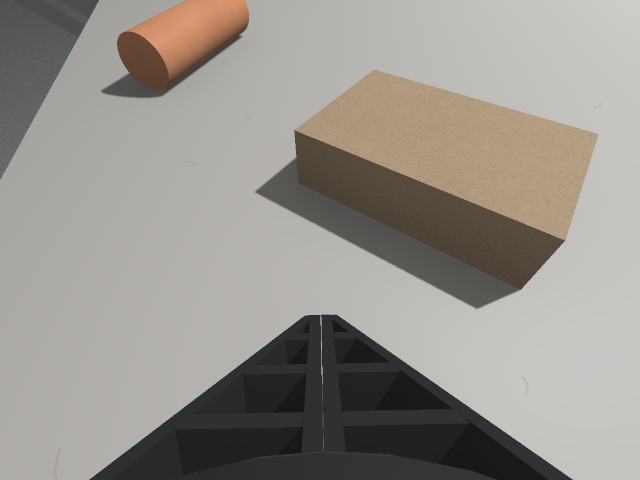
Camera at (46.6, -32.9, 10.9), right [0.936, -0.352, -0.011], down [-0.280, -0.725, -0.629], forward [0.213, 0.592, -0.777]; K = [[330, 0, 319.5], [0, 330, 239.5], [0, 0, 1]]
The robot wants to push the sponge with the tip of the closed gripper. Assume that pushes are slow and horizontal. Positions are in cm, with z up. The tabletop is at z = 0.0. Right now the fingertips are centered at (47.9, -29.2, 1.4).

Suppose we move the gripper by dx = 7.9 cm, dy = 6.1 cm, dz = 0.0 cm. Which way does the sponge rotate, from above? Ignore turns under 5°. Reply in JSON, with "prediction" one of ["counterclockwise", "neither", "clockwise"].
{"prediction": "neither"}
